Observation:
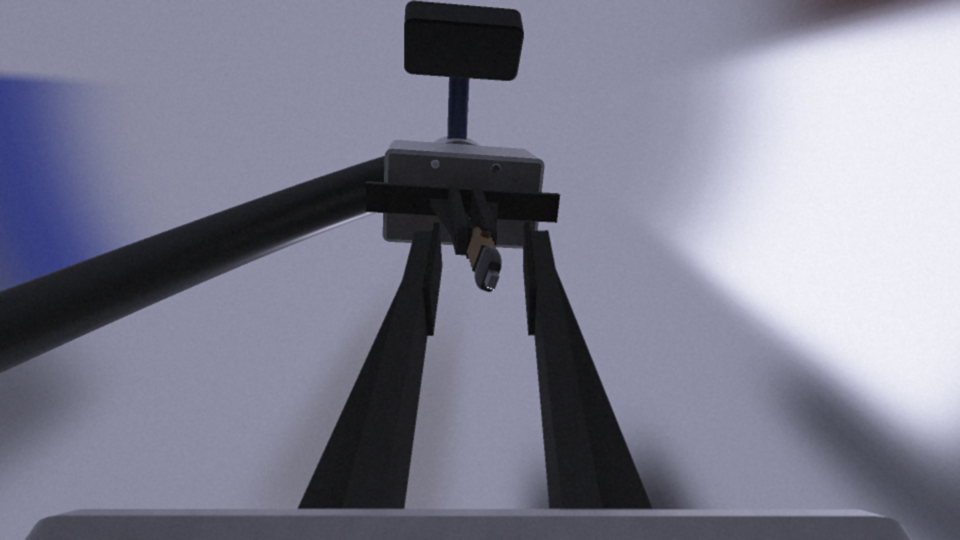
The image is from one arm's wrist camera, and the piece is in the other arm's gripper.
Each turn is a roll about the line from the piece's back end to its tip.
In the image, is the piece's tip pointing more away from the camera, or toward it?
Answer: toward

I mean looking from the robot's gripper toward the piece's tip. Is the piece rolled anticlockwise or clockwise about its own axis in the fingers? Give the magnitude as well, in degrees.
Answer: anticlockwise, 16°

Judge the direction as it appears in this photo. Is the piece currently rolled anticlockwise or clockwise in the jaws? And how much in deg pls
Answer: clockwise, 16°

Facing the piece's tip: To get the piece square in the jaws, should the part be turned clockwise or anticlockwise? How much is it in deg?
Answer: anticlockwise, 16°
